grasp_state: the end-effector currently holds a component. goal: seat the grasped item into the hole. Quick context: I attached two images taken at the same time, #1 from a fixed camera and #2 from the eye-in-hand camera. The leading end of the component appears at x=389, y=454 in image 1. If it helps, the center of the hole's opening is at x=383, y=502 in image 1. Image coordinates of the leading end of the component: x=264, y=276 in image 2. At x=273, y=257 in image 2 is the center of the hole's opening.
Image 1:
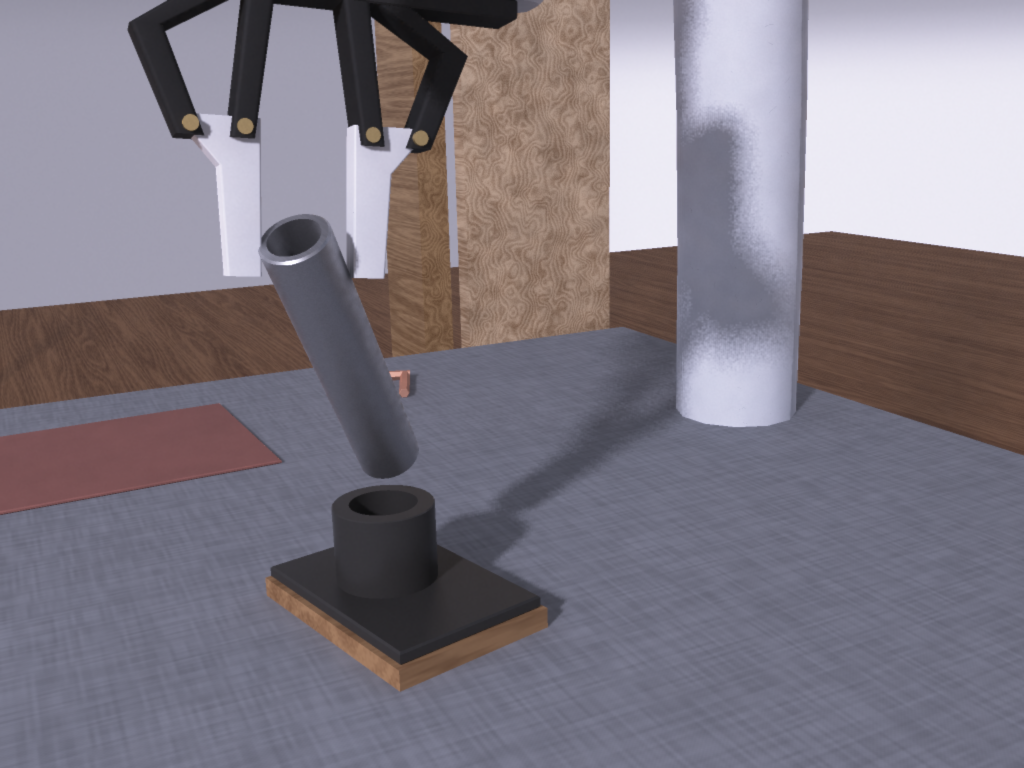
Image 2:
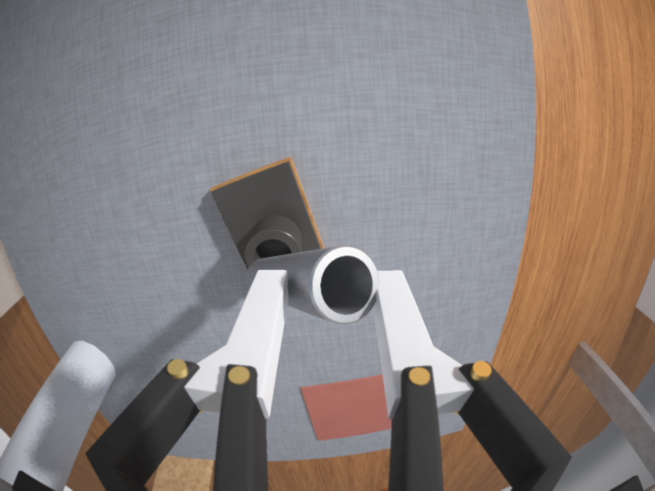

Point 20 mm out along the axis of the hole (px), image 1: x=380, y=450
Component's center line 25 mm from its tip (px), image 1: x=370, y=410
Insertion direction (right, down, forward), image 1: [0.02, 0.97, 0.26]
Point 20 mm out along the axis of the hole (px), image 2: x=270, y=271
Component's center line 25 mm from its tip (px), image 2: x=274, y=277
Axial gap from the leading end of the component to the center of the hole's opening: 16.5 mm
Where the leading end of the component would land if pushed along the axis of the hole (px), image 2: x=267, y=264
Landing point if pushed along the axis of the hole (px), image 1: x=391, y=495

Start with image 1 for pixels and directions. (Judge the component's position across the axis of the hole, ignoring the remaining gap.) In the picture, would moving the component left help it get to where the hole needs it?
Yes

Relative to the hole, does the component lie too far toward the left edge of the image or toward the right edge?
It lies too far toward the right edge.

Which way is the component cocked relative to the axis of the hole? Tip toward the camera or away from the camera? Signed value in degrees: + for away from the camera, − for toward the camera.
32

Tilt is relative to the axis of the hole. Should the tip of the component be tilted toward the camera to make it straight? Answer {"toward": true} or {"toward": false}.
{"toward": true}

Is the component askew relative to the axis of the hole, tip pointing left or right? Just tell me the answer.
Right

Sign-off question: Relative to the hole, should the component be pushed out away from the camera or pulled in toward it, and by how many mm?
In toward the camera, 6.1 mm

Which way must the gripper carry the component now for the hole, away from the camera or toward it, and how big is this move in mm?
Toward the camera, 6.1 mm.

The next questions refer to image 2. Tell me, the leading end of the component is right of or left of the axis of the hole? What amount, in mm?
3.0 mm left

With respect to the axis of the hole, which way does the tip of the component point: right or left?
Left

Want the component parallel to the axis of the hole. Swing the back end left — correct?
Yes

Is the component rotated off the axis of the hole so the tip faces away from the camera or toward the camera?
Away
